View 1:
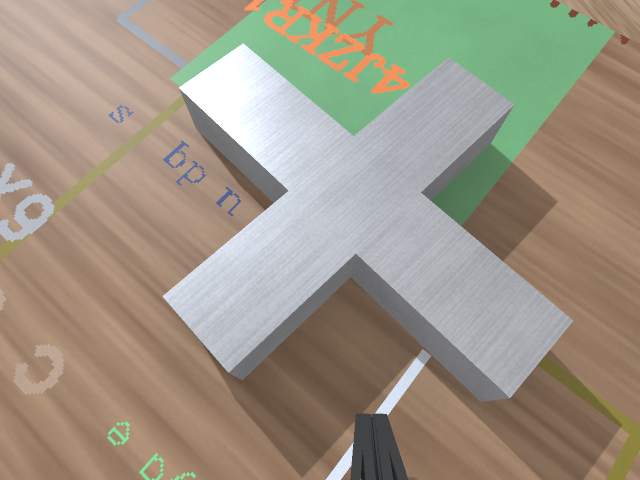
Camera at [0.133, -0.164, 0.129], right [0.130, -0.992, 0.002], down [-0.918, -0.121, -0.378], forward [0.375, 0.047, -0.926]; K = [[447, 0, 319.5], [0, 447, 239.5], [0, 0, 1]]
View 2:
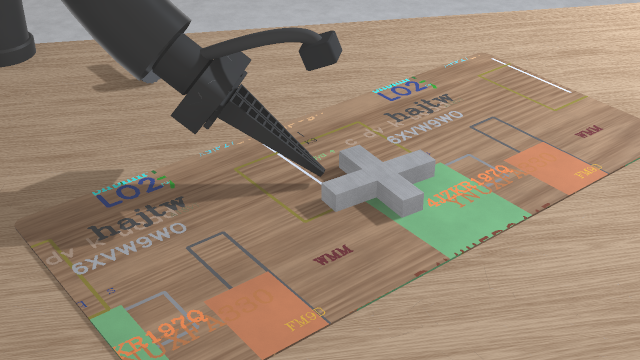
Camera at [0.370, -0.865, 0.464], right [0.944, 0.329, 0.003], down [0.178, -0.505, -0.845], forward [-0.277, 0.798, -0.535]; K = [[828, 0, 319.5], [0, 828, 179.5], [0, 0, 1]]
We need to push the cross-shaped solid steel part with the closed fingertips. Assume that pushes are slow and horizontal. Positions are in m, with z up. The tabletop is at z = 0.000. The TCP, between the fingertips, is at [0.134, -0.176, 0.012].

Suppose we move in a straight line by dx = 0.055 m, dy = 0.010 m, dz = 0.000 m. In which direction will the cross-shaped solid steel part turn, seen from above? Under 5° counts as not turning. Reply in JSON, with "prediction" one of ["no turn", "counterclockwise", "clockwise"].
{"prediction": "no turn"}
